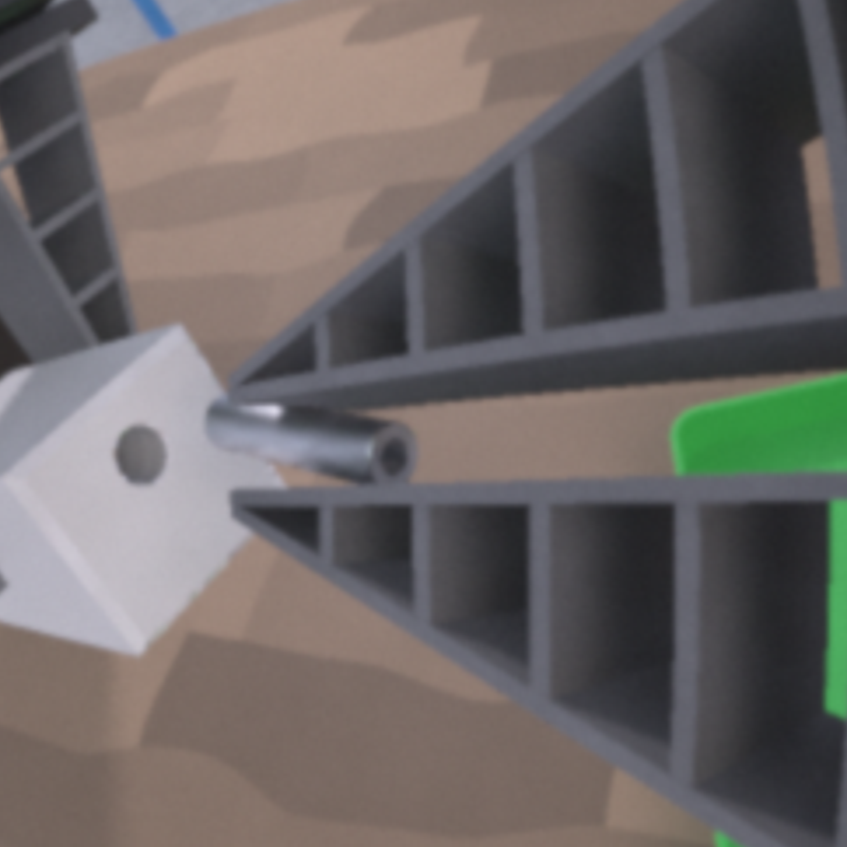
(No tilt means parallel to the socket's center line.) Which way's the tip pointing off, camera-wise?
Away from the camera.
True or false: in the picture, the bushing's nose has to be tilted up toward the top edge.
False
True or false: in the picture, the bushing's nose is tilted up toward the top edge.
True
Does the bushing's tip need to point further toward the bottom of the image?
Yes
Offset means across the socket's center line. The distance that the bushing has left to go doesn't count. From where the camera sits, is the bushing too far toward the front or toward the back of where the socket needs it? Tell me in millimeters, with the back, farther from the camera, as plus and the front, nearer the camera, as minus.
+2.3 mm
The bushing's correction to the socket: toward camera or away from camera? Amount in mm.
Toward camera, 2.3 mm.
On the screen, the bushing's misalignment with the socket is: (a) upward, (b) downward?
(a) upward
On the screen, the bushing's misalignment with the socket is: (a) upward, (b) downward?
(a) upward
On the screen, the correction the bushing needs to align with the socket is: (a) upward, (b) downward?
(b) downward
